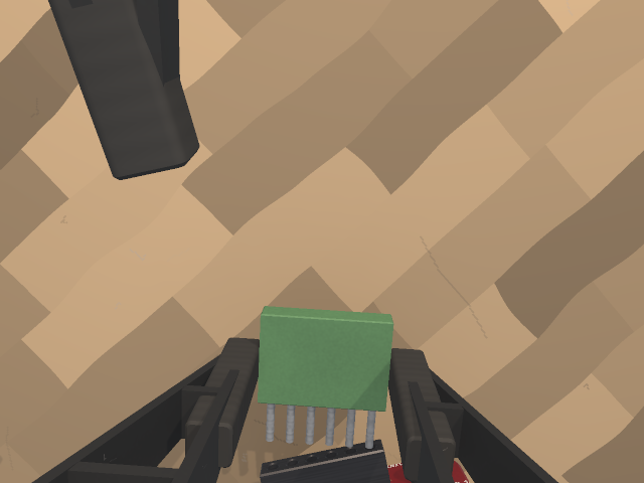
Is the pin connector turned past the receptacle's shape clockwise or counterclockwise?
clockwise
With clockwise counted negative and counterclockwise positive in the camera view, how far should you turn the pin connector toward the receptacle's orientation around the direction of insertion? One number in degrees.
+4°
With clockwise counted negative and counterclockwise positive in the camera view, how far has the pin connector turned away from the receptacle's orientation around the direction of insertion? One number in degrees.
-4°
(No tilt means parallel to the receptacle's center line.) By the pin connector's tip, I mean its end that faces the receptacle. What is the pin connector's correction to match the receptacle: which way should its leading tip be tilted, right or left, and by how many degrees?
Right, 14 degrees
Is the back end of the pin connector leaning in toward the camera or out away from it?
toward
